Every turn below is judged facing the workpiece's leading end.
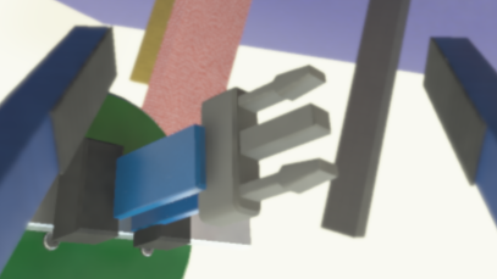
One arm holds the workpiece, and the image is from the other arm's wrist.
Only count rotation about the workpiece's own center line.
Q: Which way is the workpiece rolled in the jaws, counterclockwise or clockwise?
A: Clockwise
